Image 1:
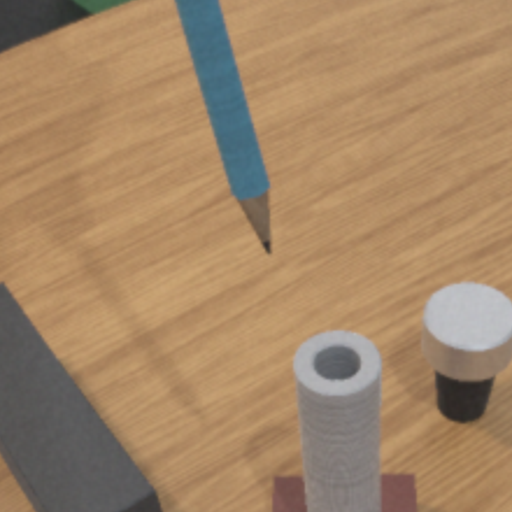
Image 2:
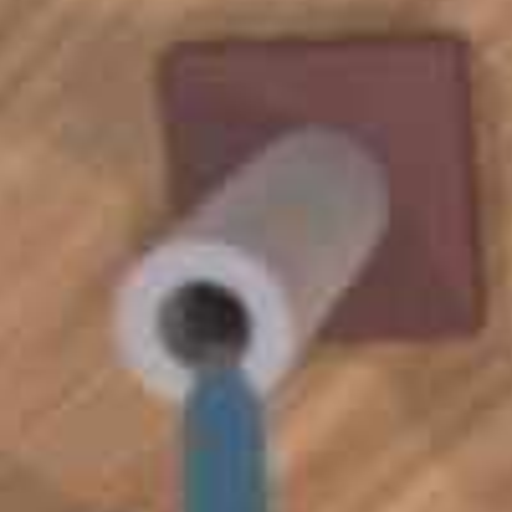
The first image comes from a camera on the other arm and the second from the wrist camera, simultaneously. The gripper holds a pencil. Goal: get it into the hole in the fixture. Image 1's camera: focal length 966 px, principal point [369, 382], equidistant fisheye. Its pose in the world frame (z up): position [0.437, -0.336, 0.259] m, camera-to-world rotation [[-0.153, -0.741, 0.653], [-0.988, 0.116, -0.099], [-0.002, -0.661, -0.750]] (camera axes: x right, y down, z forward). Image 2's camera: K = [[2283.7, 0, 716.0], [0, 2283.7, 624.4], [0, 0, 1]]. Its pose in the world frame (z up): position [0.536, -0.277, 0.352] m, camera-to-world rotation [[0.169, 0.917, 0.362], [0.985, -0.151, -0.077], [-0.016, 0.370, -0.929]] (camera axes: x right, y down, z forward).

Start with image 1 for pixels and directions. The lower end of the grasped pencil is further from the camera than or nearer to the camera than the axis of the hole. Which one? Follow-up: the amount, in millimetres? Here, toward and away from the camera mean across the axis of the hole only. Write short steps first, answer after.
Image 1: leading end at [269, 254], hole at [337, 361]
Image 2: leading end at [220, 338], hole at [203, 328]
Let g be the gap along the axis, d the offset away from image 1's camera, and s the offset to the right in image 1
s ≈ -12.9 mm
In image 1 it looks 21.7 mm out along the axis: 0.68 g + 0.73 d + 0.03 s = 21.7
In image 2 it looks 1.8 mm across the axis (right is positive): 0.77 d - 0.64 s = 1.8
Solving: g = 41.5 mm, d = -8.4 mm
=> nearer, 8.4 mm
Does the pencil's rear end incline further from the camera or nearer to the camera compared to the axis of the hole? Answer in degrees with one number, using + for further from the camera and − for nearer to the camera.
+13
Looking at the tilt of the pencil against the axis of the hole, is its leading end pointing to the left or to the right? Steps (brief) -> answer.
Leading end at [269, 254]
30 mm back along its center line: [229, 116]
If it were straight, that would be at [258, 128]
The difference has a component of 29.4 px to the left
At about 5.5 px/mm, that's 29.4 / 5.5 = 5.3 mm
Its rear end leans asin(5.3 / 30) = 10° that way, so its leading end points to the right
=> right
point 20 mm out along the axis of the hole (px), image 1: [334, 299]
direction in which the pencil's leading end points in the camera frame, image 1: [0.20, 0.79, 0.58]
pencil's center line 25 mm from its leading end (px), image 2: [223, 461]
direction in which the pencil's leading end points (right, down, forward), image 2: [-0.19, -0.54, 0.82]
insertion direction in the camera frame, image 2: [0.02, -0.37, 0.93]
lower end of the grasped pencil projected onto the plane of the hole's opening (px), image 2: [298, 246]
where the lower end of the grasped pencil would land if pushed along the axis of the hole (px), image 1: [283, 391]
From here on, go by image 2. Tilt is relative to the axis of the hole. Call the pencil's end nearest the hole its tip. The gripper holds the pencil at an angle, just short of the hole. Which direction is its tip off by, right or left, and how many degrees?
Left, 12 degrees
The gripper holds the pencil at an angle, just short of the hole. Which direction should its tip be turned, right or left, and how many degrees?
Right, 12 degrees
